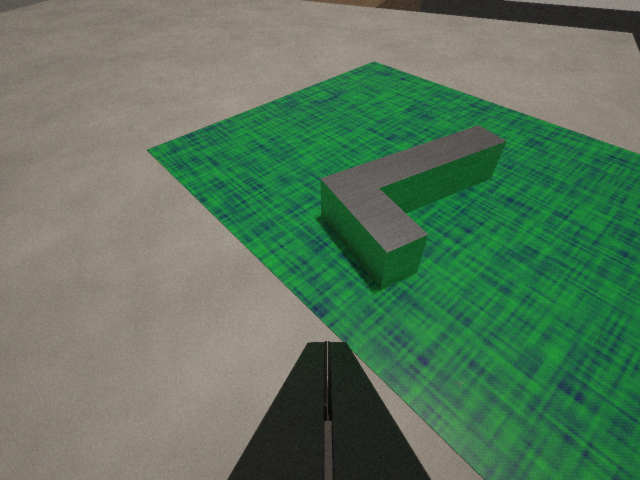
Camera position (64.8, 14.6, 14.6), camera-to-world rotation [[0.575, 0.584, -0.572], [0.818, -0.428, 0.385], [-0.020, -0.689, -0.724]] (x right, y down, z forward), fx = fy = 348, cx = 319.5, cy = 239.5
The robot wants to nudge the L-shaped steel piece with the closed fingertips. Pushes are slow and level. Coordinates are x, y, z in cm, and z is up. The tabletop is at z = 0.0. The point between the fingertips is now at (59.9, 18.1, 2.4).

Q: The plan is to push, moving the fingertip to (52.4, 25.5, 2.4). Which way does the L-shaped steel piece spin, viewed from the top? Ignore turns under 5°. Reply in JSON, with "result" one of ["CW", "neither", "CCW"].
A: {"result": "CW"}

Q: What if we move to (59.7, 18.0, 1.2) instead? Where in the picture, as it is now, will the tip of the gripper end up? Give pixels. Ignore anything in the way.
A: (323, 359)

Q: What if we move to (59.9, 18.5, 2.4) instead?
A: (335, 341)

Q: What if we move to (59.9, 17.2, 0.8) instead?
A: (310, 377)

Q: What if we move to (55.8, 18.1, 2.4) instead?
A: (273, 277)

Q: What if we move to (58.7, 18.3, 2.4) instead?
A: (314, 322)
